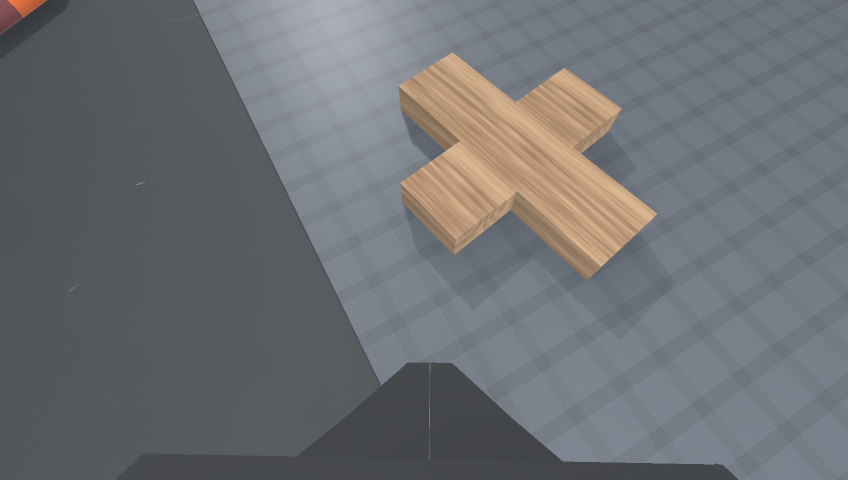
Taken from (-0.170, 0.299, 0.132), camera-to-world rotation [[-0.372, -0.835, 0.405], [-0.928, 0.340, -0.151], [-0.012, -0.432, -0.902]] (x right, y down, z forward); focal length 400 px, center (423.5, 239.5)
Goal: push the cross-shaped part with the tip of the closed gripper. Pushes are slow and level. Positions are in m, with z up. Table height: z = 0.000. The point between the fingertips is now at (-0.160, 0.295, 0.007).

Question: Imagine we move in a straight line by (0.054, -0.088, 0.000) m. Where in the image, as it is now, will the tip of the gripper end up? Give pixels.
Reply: (590, 159)

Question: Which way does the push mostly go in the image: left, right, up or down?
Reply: up

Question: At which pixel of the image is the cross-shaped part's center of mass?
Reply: (512, 155)

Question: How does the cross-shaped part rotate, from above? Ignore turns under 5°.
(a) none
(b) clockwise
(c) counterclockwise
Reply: c
